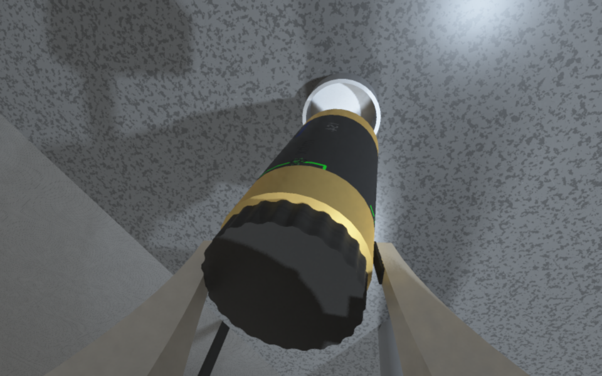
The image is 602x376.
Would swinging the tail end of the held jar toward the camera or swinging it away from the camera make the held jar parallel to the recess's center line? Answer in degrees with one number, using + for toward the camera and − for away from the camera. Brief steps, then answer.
Leading end at (336, 148)
50 mm back along its center line: (323, 182)
If it were straight, that would be at (330, 185)
The difference has a component of 1.5 px toward the camera
At about 1.72 px/mm, that's 1.5 / 1.72 = 0.9 mm
Its tail end leans asin(0.9 / 50) = 1° that way, so its leading end points away from the camera
So: -1

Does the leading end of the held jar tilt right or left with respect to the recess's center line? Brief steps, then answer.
Leading end at (336, 148)
50 mm back along its center line: (323, 182)
If it were straight, that would be at (330, 185)
The difference has a component of 7.5 px left
At about 1.96 px/mm, that's 7.5 / 1.96 = 3.8 mm
Its tail end leans asin(3.8 / 50) = 4° that way, so its leading end points right
So: right

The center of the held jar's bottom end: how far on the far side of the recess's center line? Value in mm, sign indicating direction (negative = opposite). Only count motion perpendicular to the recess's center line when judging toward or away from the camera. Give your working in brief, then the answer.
Leading end at (336, 148), recess at (340, 119)
Gap along the axis ≈ 46.8 mm
Pushed straight in, it lands at (340, 126)
Its miss has a component of 7.4 px away from the camera
Scale that way ≈ 1.25 px/mm
Offset = 7.4 / 1.25 = 5.9 mm
So: 5.9
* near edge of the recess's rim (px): (346, 83)
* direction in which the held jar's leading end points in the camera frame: [0.24, -0.45, 0.86]
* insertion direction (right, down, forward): [0.16, -0.48, 0.86]
